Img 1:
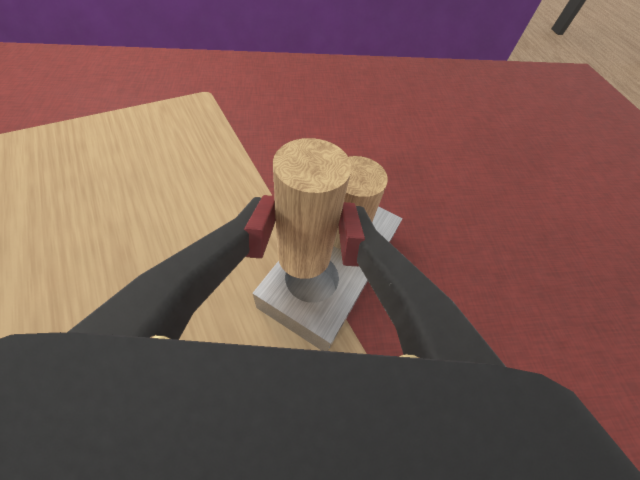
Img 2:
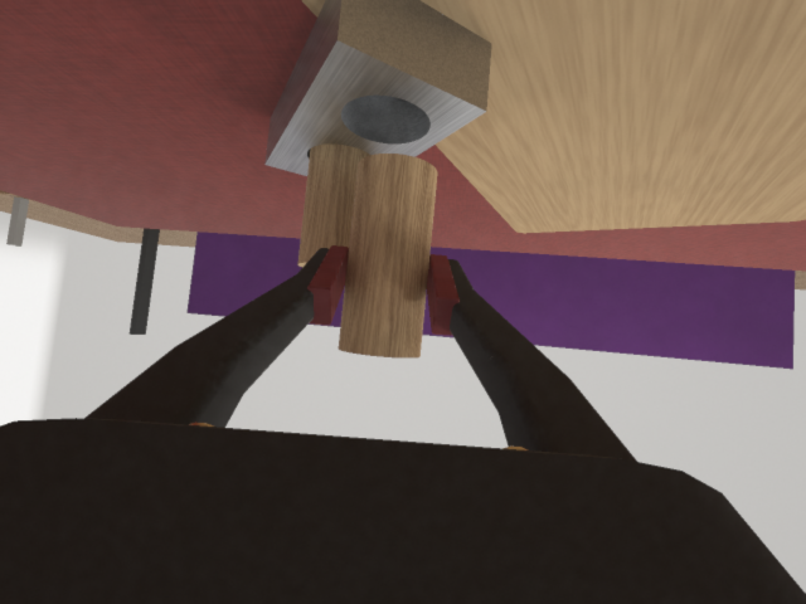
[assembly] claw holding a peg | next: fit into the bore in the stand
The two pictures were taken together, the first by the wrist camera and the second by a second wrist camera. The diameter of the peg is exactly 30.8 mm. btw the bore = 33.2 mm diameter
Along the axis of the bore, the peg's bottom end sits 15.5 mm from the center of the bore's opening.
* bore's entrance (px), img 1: [312, 276]
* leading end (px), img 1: [304, 254]
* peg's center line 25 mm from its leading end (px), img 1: [306, 230]
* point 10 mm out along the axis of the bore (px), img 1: [313, 269]
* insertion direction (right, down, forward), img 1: [-0.08, 0.55, 0.83]
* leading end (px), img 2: [397, 171]
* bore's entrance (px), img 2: [385, 122]
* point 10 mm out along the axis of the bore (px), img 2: [383, 148]
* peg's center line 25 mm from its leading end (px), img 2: [391, 234]
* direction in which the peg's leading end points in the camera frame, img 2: [0.10, -0.99, 0.06]
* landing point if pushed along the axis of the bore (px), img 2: [401, 132]
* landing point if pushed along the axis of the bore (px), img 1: [303, 267]
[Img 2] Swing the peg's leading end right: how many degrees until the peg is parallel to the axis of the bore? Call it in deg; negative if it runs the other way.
0
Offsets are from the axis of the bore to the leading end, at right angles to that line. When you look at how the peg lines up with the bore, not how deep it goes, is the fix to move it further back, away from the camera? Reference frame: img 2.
No
